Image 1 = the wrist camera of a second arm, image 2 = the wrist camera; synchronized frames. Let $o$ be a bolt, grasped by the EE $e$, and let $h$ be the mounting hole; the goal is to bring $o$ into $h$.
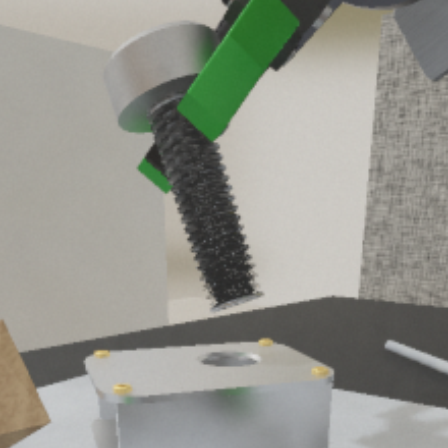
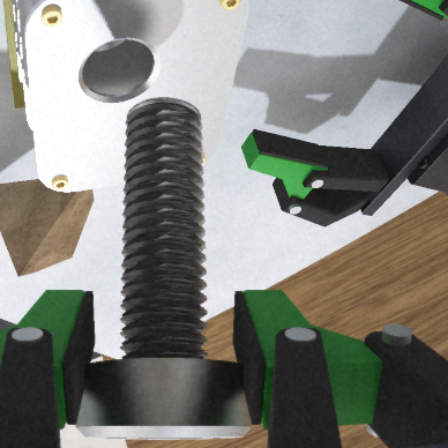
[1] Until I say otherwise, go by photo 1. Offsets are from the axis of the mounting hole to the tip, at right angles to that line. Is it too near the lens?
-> Yes
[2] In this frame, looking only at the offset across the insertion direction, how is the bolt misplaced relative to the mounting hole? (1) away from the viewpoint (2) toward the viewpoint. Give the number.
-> 2
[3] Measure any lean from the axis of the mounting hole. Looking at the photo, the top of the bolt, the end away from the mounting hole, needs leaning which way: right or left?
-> right
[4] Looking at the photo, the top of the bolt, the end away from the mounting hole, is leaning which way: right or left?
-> left
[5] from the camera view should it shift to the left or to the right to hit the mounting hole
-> to the left
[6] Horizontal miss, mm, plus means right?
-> 2.3 mm
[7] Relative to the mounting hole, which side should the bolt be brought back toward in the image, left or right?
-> Left
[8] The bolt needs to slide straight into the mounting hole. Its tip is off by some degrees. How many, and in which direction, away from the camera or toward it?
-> 10 degrees, toward the camera.
